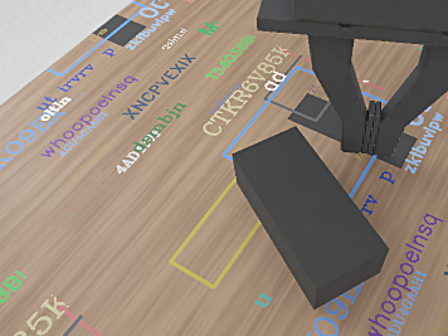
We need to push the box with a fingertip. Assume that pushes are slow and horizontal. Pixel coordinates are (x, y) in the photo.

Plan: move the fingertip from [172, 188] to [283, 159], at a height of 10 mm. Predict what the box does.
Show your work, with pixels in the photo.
In the photo, it goes mostly right.
The center of mass is at [304, 212].
The push's line passes above the center of mass.
Pushing right, above the center of mass, turns it clockwise.
Answer: It slides, and turns clockwise by about 40° (seen from above).
